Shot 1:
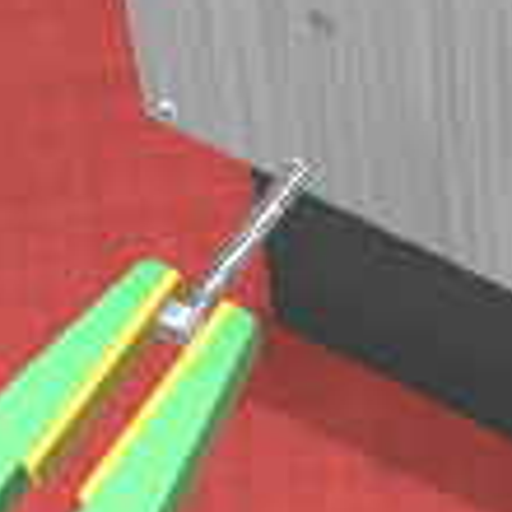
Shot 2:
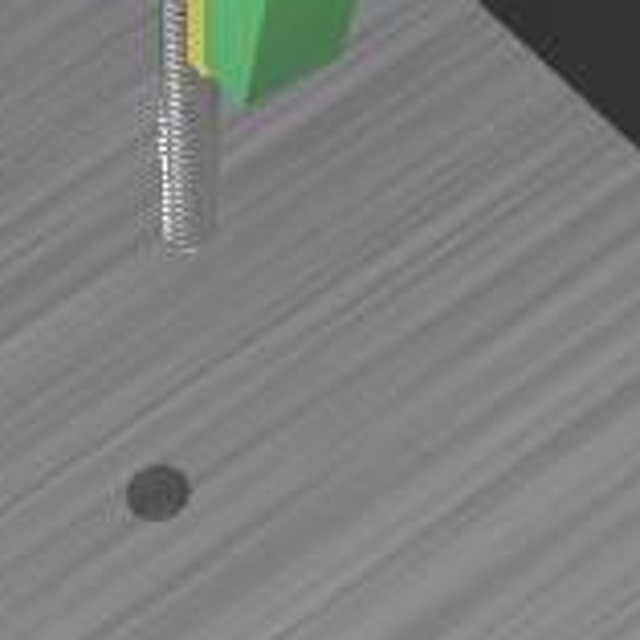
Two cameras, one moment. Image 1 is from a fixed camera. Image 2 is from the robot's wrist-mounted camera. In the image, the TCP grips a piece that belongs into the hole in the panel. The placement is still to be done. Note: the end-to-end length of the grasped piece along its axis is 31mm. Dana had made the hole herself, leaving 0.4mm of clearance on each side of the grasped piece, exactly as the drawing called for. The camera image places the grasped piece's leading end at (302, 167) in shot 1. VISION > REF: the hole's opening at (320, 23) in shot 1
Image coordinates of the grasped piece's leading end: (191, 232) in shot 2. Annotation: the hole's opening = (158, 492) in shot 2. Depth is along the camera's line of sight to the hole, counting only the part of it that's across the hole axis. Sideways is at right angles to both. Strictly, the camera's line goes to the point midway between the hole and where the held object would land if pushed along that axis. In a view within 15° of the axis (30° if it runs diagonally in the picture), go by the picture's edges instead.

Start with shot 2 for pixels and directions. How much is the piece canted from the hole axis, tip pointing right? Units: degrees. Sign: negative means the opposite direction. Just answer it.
-7
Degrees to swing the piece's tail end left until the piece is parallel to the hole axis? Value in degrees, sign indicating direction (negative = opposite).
+7
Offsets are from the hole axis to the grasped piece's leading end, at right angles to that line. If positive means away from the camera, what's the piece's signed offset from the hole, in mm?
+10 mm
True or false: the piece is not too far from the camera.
False
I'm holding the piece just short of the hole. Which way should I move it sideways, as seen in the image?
Left.
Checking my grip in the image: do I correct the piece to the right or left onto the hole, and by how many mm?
Left, 7 mm
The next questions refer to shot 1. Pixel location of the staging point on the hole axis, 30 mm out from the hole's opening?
(206, 173)
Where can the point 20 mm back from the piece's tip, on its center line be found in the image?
(221, 273)
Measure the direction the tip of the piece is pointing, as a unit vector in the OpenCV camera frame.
[0.54, -0.78, 0.31]
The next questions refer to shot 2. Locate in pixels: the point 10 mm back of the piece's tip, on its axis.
(190, 142)
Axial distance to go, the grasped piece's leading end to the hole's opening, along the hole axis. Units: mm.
17 mm
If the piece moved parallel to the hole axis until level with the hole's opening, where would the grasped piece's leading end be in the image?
(219, 358)
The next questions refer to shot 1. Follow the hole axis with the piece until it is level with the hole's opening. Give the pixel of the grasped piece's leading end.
(363, 84)
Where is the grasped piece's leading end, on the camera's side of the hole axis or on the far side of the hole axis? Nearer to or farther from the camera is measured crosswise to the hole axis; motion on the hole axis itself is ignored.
far side
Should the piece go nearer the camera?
Yes
